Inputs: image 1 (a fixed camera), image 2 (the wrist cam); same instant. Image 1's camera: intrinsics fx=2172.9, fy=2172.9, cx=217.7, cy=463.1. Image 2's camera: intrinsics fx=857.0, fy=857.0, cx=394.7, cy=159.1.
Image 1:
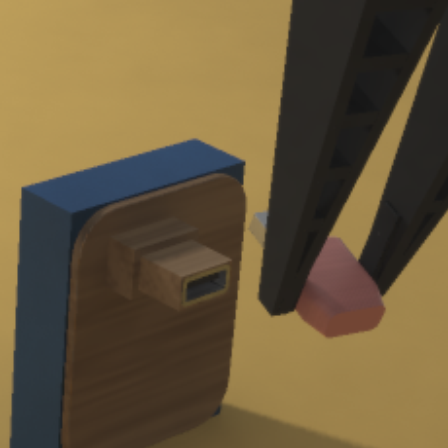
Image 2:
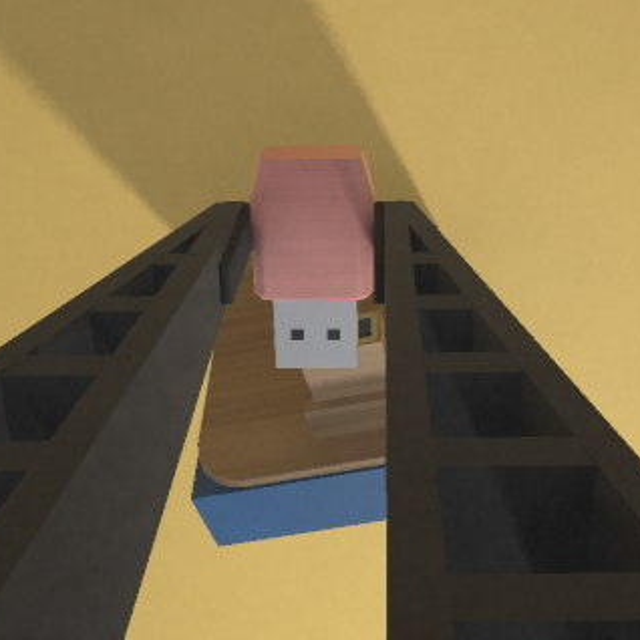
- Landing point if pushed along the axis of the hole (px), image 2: (346, 438)
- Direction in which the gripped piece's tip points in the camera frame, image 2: [0.00, 0.96, 0.29]
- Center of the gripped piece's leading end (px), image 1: (274, 217)

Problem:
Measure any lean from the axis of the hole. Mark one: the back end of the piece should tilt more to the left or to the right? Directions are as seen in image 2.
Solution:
left

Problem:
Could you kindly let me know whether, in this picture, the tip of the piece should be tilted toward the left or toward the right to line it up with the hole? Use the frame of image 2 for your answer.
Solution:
The tip should be tilted toward the right.
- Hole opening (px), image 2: (339, 332)
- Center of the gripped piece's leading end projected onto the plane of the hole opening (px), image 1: (210, 186)
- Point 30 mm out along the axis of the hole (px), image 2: (296, 208)
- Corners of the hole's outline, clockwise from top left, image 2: (307, 328), (371, 317), (372, 336), (306, 348)
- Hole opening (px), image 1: (206, 285)

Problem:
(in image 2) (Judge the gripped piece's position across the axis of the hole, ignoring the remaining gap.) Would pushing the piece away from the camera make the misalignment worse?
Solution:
No

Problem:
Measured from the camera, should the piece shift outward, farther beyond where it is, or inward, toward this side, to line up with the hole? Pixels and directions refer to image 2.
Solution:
Outward
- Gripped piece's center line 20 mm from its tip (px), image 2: (314, 236)
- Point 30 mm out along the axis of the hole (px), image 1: (305, 336)
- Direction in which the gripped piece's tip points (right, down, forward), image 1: [-0.48, -0.70, 0.52]
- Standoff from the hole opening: 19.0 mm

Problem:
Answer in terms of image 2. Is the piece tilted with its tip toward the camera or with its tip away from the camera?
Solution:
It's tilted 15° with its tip toward the camera.

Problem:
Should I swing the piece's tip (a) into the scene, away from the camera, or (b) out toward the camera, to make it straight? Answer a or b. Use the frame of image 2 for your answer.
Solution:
a
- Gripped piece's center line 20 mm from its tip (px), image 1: (323, 280)
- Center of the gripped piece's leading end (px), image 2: (317, 361)
